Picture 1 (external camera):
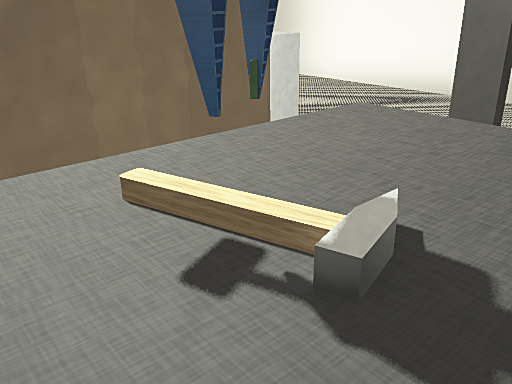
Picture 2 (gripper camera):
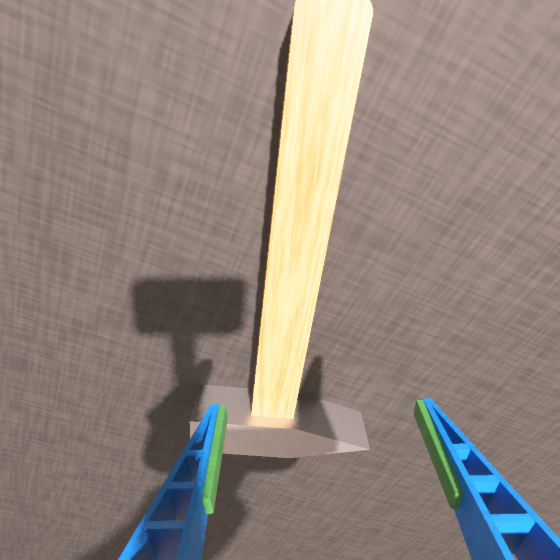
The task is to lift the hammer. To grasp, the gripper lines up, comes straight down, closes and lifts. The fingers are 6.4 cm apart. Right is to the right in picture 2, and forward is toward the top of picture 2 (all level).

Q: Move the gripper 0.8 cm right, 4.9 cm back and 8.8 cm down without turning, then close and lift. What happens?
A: A finger hits the hammer on the way in.
